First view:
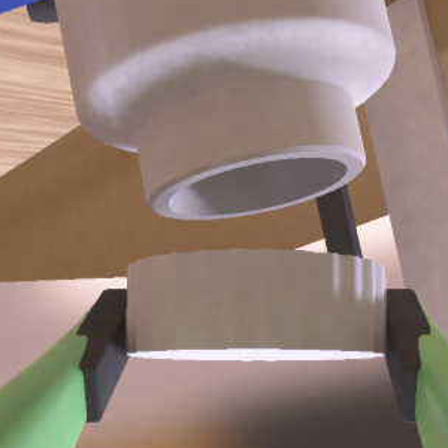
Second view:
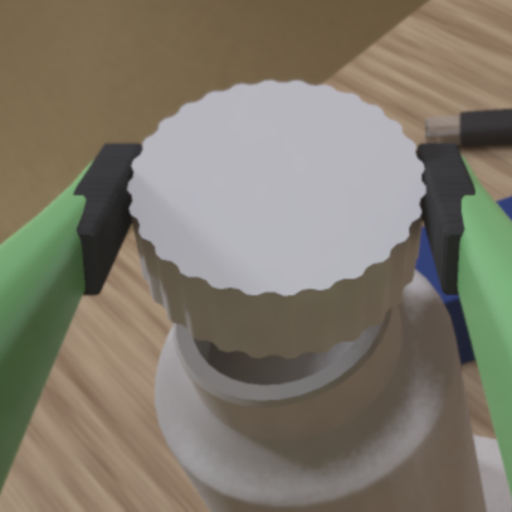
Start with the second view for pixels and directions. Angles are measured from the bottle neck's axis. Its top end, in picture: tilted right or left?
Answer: right
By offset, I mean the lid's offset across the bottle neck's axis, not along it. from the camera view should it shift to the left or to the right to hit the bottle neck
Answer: to the left
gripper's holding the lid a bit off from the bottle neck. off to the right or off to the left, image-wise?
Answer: to the right
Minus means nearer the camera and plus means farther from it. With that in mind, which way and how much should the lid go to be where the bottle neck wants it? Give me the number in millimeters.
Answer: -1.1 mm
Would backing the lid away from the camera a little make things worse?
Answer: Yes
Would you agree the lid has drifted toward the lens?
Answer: No
